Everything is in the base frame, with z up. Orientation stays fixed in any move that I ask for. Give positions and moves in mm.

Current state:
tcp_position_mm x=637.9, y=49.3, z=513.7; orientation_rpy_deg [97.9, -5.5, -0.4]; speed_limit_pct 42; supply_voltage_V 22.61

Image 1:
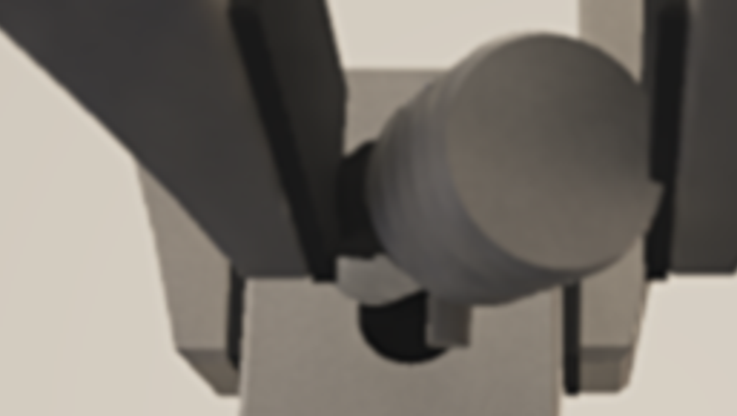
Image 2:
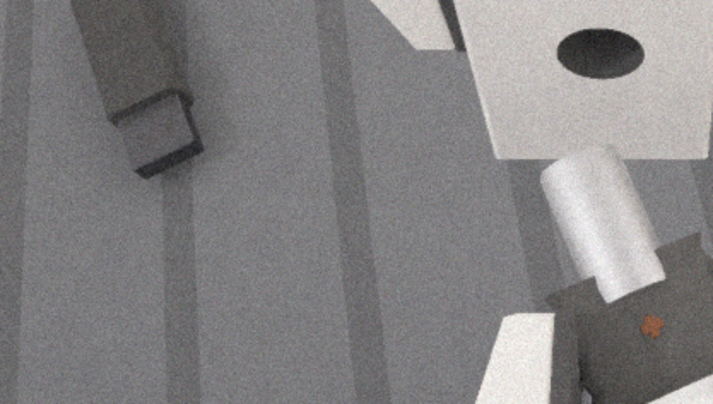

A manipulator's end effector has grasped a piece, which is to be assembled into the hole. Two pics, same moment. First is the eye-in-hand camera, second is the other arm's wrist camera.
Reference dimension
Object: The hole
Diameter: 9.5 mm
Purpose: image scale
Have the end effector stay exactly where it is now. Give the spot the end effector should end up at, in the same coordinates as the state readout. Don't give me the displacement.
x=637.9, y=49.3, z=513.7
